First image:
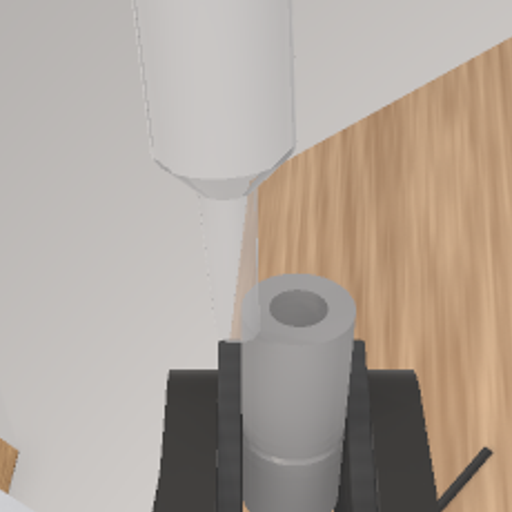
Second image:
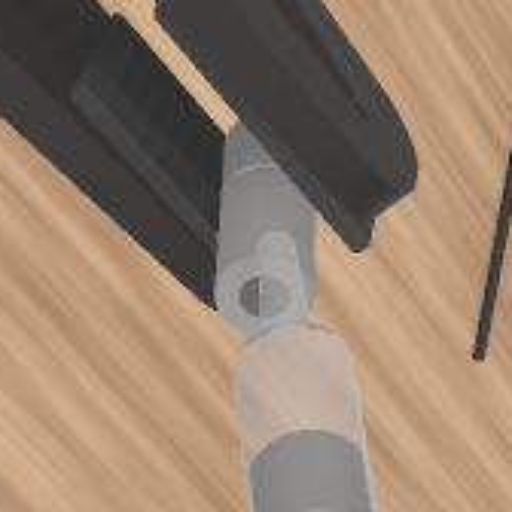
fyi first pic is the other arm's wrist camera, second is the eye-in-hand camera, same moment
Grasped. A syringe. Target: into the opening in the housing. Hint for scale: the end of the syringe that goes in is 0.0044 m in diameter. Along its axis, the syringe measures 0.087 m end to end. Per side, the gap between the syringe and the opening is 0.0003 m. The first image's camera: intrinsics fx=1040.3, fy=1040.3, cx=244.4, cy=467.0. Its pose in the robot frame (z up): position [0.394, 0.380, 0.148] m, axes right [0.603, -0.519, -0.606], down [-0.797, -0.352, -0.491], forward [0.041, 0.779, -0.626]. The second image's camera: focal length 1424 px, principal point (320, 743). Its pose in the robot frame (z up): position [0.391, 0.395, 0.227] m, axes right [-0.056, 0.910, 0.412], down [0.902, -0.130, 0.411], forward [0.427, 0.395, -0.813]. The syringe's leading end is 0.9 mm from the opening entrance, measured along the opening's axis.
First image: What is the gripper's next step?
Tilt the syringe's rear end 3.5° right and 6.2° towards the camera, pivoting on its tip. Shift the syringe 5 mm right and 4 mm away from the camera. Then guide it straight in.
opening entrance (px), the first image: (298, 308)
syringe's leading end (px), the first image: (237, 330)
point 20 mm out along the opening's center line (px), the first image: (309, 79)
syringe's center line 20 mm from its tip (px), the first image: (218, 81)
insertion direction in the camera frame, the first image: [0.00, 0.68, 0.73]
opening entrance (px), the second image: (264, 297)
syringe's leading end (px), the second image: (275, 246)
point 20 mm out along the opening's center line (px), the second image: (258, 447)
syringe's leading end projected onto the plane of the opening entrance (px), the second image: (275, 240)
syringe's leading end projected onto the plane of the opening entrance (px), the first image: (237, 339)
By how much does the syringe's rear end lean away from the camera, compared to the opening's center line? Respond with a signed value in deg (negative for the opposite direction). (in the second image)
2.2
